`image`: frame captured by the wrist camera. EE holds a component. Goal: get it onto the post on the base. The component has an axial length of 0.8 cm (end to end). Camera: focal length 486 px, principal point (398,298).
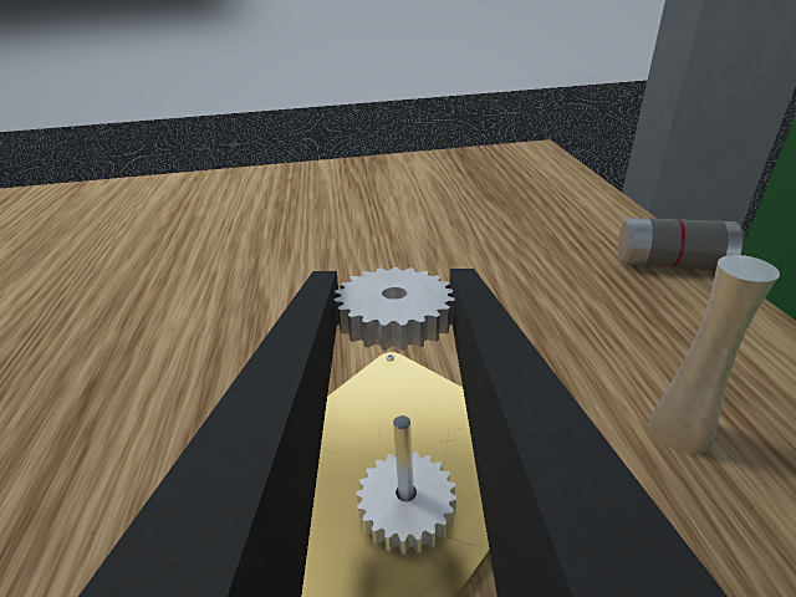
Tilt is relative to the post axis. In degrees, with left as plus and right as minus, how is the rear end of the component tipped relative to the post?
-2°
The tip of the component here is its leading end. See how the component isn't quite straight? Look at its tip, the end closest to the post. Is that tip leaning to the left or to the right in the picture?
Left
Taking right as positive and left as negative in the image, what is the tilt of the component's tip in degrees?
-2°
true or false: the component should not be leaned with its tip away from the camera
false
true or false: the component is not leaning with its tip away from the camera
true
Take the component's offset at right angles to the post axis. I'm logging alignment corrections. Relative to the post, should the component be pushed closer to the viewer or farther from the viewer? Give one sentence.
It should be pushed closer to the viewer.
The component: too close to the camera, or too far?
Too far
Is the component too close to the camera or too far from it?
Too far
